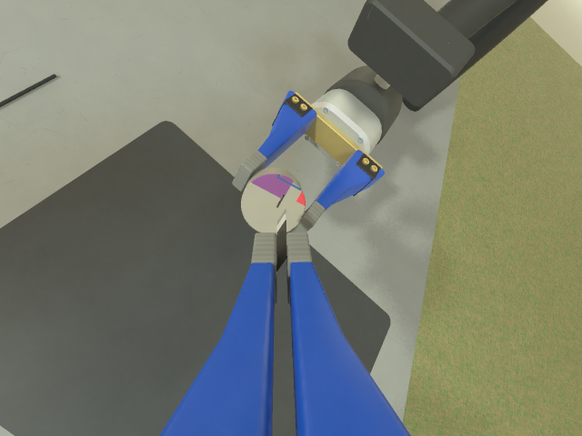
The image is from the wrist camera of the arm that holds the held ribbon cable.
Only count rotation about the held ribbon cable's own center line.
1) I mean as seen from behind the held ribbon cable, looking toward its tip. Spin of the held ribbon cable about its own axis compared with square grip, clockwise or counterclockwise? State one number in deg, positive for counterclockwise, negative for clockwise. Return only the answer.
-30
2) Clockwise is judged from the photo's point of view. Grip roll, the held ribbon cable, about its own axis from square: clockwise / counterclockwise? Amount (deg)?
Clockwise, 30°
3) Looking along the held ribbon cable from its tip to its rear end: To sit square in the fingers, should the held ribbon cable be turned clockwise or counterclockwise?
Clockwise
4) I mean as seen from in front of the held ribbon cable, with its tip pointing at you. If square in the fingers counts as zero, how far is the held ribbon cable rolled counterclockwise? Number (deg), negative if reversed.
+30
